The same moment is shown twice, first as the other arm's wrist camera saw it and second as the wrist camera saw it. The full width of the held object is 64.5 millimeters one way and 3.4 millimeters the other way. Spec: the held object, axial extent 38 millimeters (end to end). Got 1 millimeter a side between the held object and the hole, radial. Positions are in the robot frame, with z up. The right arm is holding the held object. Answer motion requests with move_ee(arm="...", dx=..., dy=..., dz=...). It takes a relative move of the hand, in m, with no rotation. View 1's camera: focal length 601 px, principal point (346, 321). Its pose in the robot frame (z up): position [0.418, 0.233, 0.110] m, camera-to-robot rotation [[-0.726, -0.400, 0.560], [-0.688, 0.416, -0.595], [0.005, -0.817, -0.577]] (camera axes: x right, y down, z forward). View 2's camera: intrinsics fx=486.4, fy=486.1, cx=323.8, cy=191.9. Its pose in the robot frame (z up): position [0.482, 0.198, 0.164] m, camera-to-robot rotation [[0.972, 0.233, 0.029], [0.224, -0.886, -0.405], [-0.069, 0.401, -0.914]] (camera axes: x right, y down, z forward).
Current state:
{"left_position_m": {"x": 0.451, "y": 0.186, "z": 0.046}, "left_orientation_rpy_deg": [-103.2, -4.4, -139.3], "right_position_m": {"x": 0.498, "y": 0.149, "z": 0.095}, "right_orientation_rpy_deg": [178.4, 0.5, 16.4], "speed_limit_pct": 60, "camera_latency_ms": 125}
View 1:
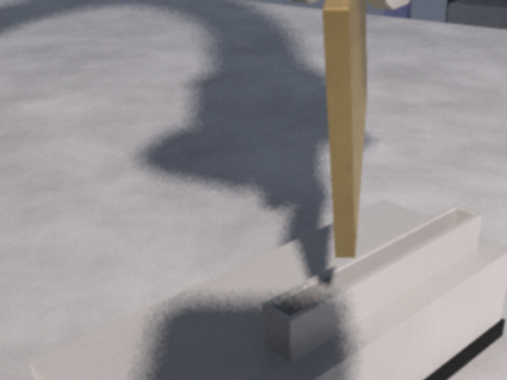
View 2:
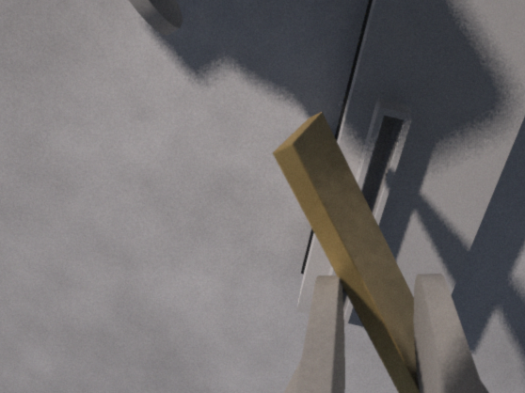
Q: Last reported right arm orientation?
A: [178.4, 0.5, 16.4]
